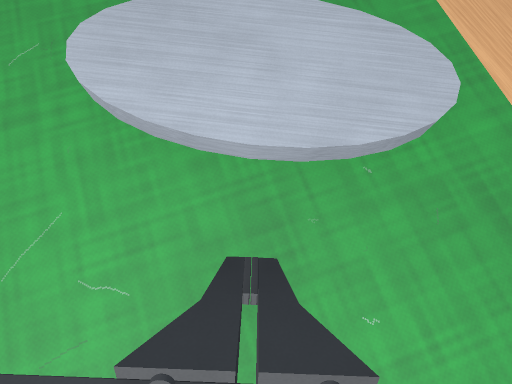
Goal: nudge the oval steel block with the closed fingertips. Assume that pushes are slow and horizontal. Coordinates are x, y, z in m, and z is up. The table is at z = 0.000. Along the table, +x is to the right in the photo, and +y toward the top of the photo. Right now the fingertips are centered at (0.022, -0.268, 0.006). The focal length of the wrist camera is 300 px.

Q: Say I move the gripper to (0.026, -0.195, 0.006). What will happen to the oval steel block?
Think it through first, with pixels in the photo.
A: The push goes from (251, 261) to (260, 100).
In the photo, it goes mostly up.
The center of mass is at (260, 71).
The push's line passes through the center of mass.
Pushing up, through the center of mass, slides it with almost no turn.
Answer: It slides along with almost no turn.
